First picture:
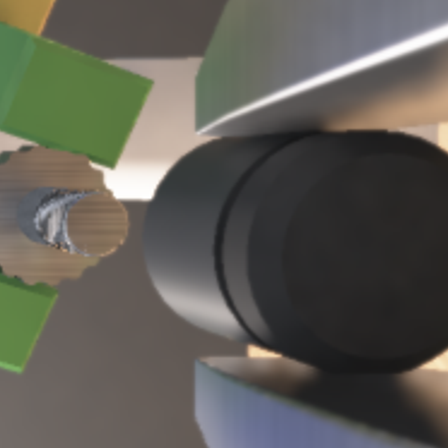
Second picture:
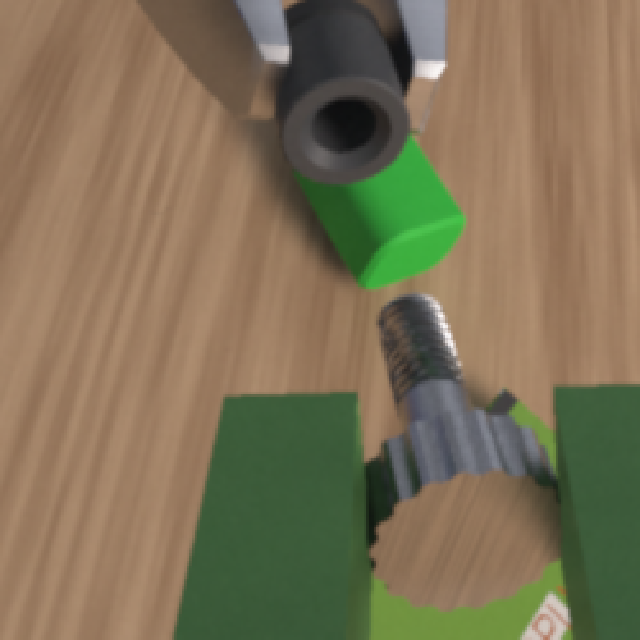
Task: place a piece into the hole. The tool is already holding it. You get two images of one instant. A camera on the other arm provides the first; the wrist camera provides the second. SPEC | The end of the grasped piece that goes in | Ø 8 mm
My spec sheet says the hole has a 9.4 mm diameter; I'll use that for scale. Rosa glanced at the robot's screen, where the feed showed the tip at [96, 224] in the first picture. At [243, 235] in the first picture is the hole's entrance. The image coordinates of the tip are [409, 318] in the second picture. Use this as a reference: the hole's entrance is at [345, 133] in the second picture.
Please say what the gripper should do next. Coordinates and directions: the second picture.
Move the piece 1.8 mm left and 1.0 mm away from the camera. Then guide it straight in.
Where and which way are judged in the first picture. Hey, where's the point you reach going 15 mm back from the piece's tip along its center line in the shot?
[60, 218]
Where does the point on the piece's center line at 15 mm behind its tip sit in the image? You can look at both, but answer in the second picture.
[438, 424]
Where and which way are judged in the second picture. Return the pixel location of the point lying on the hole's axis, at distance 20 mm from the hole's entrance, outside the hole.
[370, 230]
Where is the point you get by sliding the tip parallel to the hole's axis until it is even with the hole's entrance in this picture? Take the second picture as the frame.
[356, 124]
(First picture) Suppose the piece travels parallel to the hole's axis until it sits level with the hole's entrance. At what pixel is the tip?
[223, 247]
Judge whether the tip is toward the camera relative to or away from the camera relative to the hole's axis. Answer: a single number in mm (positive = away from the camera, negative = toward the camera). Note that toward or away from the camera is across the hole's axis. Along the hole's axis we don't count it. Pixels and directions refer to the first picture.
-1.5
